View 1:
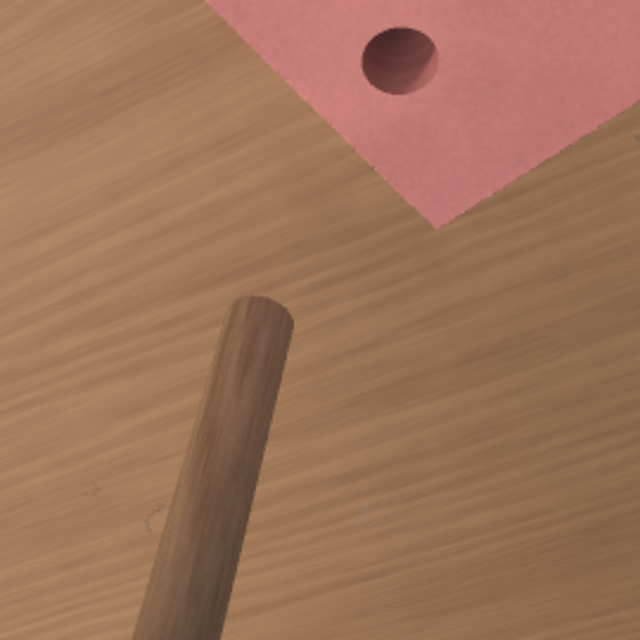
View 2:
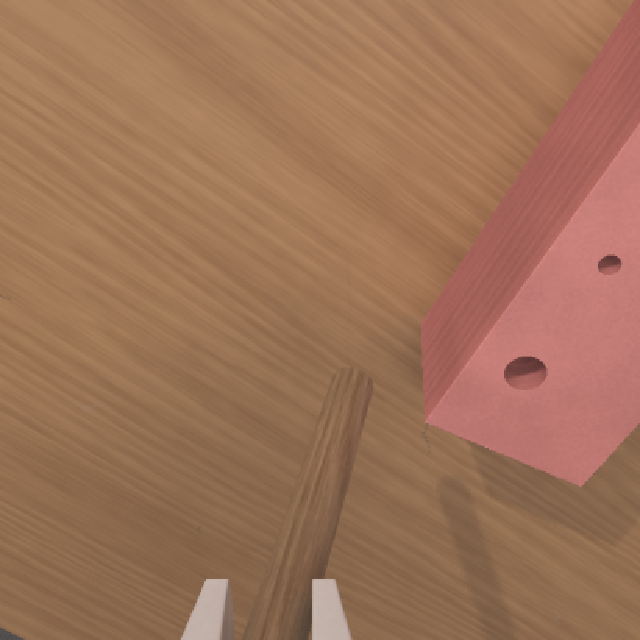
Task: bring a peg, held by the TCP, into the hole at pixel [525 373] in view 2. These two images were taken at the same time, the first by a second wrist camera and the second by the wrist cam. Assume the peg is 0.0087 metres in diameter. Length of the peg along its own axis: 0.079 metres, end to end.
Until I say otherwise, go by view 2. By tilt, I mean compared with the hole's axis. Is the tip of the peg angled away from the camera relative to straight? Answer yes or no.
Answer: yes

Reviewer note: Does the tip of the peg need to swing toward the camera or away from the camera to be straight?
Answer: The tip needs to swing 5.8° toward the camera.

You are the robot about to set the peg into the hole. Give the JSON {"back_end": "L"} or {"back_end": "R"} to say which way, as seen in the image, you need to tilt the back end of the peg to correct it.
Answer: {"back_end": "R"}

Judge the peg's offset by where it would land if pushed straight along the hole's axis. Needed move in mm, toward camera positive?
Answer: -6.2 mm

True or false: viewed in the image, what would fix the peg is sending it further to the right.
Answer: True

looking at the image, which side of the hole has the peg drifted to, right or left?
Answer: left
